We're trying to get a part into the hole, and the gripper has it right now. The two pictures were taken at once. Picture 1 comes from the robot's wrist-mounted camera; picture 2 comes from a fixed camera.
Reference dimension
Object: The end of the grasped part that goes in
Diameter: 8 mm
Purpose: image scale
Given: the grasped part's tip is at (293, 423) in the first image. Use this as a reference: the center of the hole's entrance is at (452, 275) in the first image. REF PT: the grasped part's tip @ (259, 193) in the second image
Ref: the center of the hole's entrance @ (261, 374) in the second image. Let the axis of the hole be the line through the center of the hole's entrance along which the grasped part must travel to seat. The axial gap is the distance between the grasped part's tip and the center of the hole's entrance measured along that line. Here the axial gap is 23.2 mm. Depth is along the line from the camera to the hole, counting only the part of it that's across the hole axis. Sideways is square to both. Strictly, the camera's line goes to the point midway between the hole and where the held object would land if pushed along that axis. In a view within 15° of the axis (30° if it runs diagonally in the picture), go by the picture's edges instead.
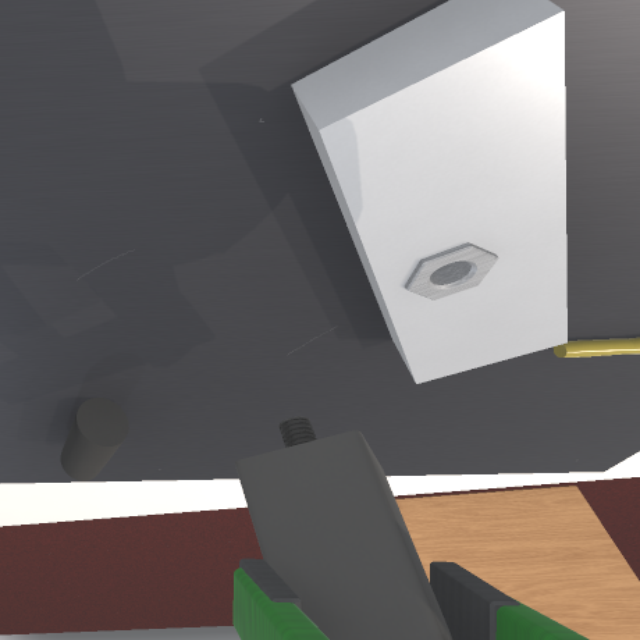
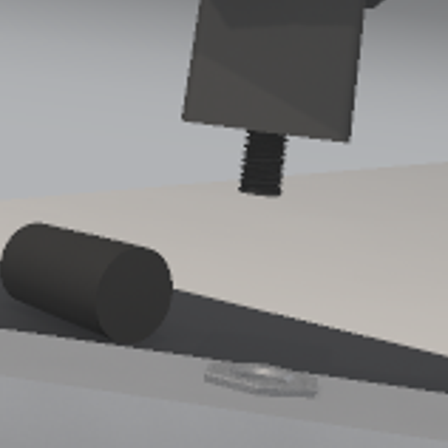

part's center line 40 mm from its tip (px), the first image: (354, 592)
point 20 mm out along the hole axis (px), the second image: (279, 249)
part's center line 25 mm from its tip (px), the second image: (278, 51)
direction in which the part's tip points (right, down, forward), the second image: [-0.12, 0.98, 0.13]
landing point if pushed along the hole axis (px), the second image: (241, 322)
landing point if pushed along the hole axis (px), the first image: (268, 350)
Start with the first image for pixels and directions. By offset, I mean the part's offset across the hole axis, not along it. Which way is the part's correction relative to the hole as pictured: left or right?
Right
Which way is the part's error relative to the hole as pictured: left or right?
Left
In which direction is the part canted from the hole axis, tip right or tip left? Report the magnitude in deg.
0°
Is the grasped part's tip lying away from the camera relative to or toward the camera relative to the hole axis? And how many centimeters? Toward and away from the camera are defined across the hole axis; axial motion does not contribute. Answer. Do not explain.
away, 0.51 cm
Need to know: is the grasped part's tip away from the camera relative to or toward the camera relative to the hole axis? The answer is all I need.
away
